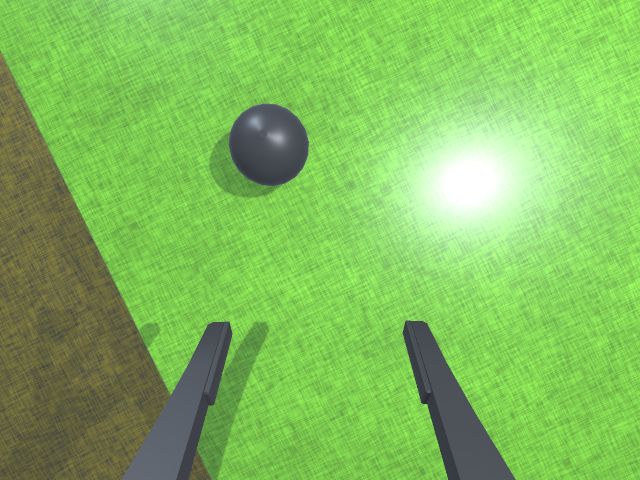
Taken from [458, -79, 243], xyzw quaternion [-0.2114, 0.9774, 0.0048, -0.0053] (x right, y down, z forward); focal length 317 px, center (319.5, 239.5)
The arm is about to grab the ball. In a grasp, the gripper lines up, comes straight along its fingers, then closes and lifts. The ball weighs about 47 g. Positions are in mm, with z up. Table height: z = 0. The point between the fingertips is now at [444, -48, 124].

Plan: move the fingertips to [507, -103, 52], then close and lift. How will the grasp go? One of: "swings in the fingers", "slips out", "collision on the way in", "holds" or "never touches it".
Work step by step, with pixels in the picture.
Open fingertips: [204, 166] and [312, 166]
Their height above the table: 52 mm
Way in: clear.
Between the pads: nothing. They close 6 mm short of it.
Answer: never touches it

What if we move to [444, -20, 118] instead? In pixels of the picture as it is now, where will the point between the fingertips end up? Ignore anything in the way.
[288, 387]

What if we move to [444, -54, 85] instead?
[322, 294]
